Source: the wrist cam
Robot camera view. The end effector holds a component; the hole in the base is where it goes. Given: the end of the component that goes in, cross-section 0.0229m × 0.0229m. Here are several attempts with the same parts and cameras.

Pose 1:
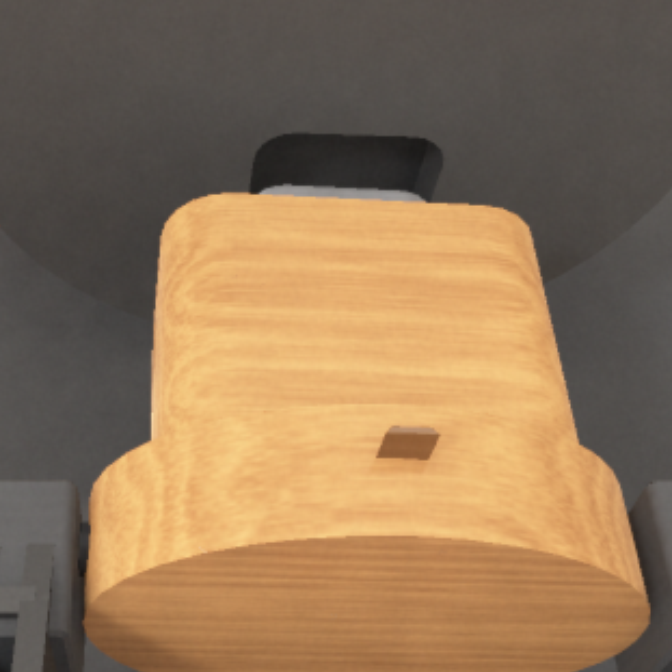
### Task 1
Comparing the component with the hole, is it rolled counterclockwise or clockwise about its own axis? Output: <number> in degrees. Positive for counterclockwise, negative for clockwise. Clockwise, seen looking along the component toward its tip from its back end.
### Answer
-1

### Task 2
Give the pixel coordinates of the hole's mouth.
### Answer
(339, 200)

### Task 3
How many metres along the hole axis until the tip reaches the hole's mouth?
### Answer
0.0099 m

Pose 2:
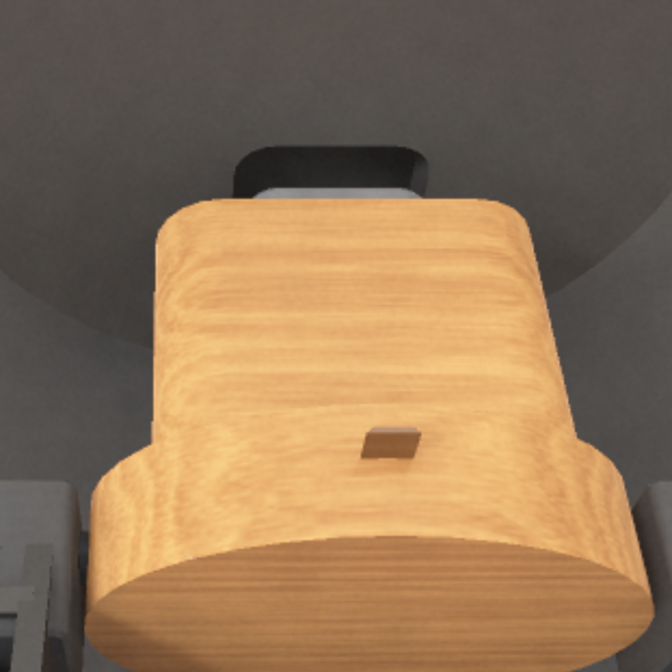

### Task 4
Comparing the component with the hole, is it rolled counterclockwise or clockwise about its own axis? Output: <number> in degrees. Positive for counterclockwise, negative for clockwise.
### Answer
0

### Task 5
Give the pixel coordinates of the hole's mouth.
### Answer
(325, 215)

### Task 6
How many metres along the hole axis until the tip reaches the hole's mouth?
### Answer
0.0056 m

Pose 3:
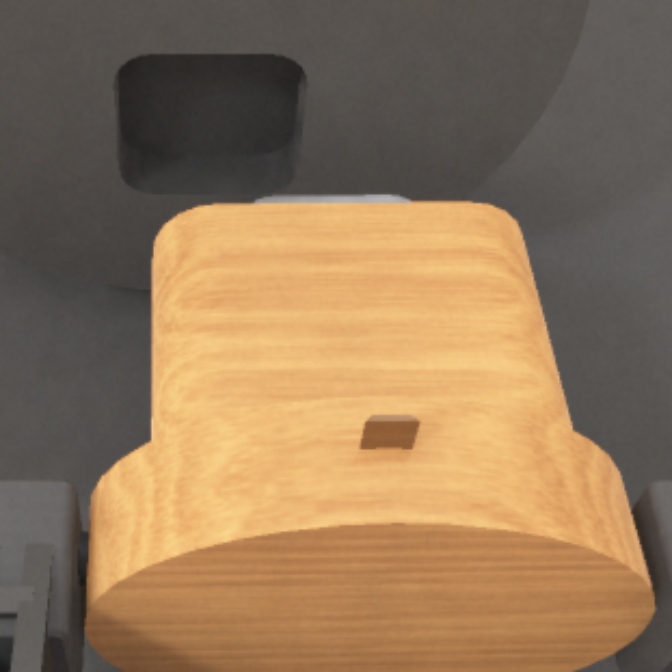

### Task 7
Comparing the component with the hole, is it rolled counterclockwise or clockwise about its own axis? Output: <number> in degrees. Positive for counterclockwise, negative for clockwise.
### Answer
0

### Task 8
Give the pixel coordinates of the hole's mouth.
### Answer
(209, 128)

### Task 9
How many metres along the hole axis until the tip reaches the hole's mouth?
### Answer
0.0160 m

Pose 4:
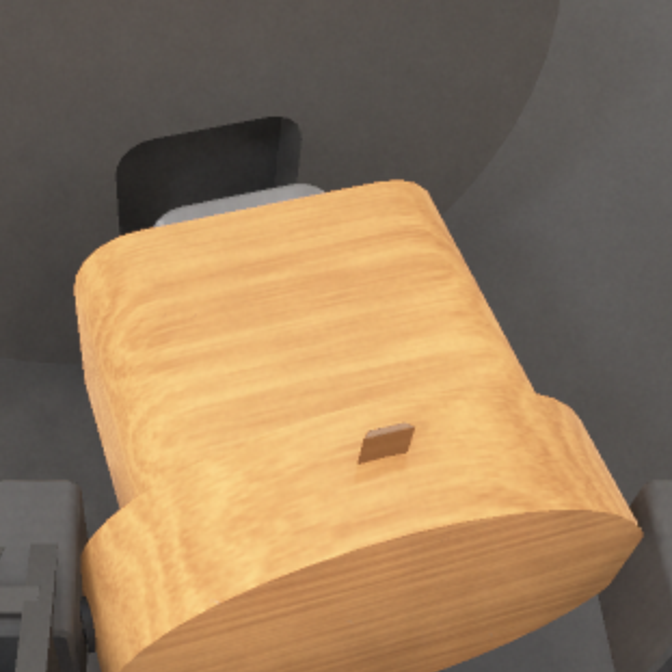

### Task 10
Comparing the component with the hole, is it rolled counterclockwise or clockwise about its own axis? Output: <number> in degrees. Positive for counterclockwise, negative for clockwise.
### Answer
0

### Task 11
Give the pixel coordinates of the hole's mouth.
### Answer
(208, 197)

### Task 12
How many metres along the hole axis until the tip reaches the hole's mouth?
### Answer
0.0105 m

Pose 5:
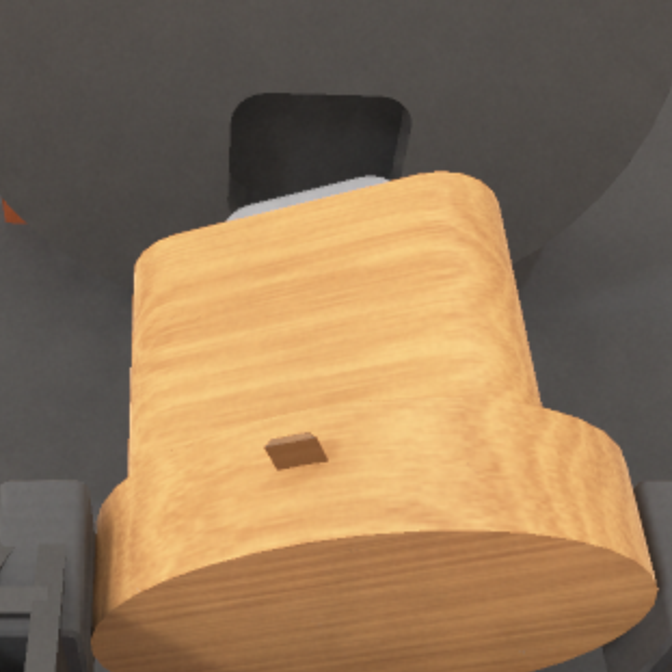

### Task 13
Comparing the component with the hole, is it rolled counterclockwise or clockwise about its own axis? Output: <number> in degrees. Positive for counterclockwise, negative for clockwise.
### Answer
20

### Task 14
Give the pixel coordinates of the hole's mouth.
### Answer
(315, 165)

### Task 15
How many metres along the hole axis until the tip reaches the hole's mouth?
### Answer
0.0203 m

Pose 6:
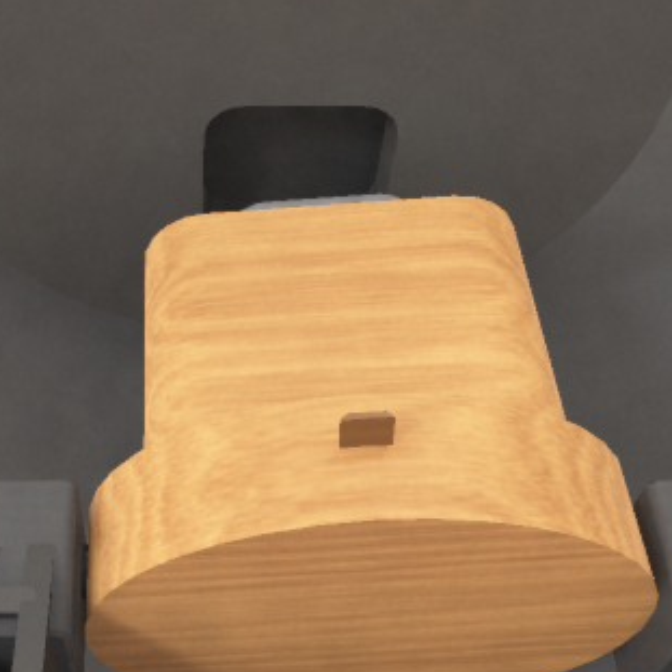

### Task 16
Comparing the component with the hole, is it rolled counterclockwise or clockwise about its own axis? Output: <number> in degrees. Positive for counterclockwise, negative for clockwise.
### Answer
5

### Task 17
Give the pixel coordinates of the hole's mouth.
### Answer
(296, 178)

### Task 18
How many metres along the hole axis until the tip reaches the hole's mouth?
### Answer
0.0105 m

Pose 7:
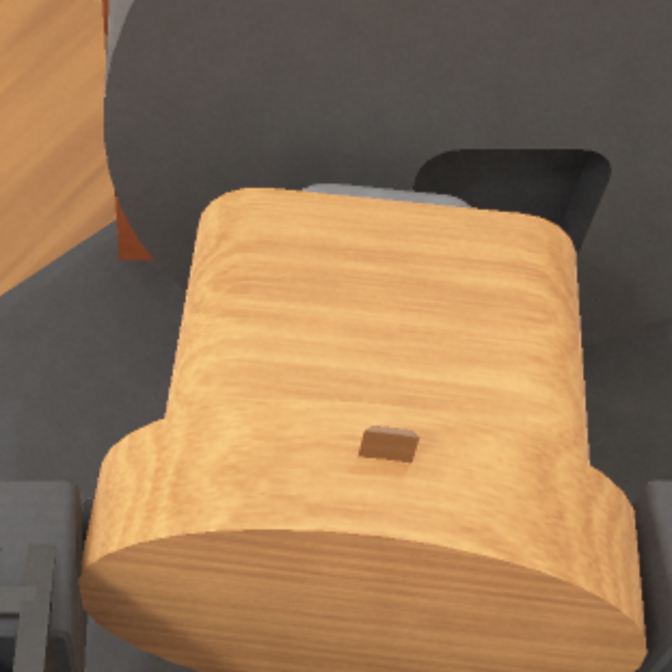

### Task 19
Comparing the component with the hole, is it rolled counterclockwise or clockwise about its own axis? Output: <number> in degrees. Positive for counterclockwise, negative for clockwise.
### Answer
0

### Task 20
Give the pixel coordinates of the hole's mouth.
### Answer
(499, 218)

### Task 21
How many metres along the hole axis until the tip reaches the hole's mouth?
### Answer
0.0061 m

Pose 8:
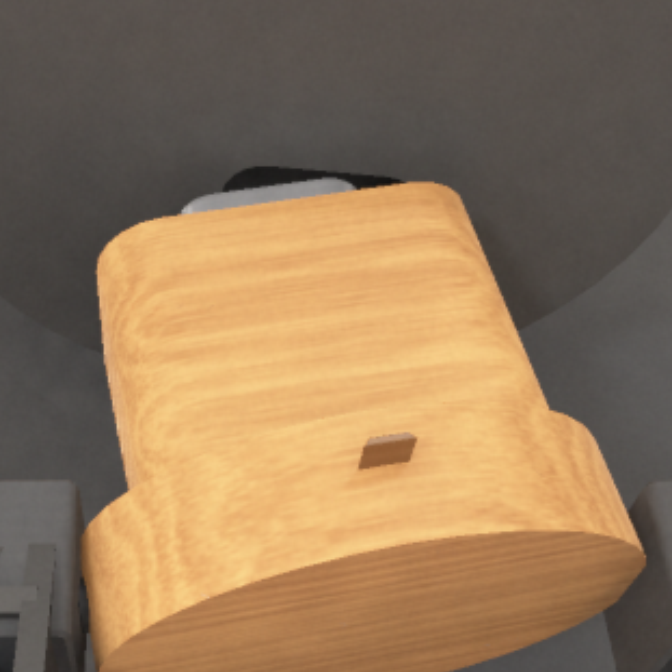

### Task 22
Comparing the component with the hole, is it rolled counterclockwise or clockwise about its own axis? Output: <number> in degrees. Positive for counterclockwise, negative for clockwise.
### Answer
7

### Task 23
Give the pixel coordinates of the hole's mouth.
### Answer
(306, 238)

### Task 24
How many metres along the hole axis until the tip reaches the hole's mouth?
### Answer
0.0034 m
